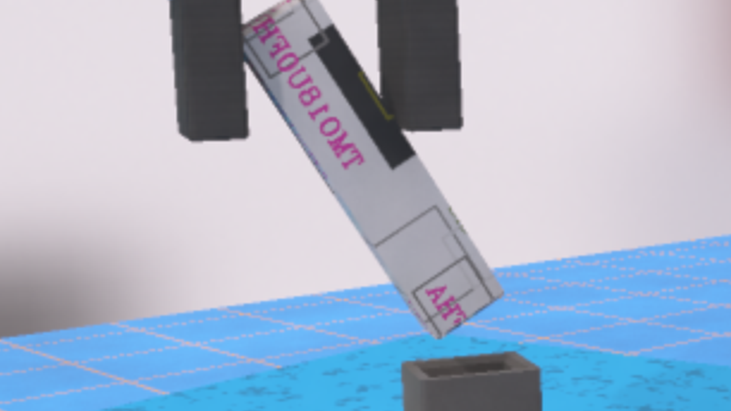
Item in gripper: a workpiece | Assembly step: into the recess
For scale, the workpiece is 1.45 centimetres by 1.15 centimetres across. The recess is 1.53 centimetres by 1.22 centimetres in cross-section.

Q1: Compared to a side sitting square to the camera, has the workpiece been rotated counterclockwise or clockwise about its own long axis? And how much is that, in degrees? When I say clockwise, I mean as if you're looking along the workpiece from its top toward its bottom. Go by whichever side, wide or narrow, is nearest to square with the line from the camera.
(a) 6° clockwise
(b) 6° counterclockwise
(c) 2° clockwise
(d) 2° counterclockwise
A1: b
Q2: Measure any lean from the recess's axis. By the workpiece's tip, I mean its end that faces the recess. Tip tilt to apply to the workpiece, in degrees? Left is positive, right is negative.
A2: +29°
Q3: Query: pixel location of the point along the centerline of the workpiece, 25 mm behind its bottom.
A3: [388, 196]
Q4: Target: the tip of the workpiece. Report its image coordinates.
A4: [464, 312]
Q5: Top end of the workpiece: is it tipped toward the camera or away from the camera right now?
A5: toward
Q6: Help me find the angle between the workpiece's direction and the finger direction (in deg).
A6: 31
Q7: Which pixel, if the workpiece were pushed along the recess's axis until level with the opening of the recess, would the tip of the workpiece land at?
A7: [466, 362]
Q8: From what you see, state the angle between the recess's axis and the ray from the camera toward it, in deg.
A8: 79
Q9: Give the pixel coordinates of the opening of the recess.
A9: [469, 365]
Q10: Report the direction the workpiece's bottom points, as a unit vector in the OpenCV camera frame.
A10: [0.48, 0.81, 0.34]
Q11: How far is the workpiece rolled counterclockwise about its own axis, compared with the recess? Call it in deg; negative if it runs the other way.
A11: 0
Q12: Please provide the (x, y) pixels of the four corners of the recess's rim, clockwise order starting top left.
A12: [419, 363], [502, 355], [521, 367], [434, 375]
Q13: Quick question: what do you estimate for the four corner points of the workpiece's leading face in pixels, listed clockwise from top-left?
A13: [427, 327], [486, 286], [501, 296], [440, 339]
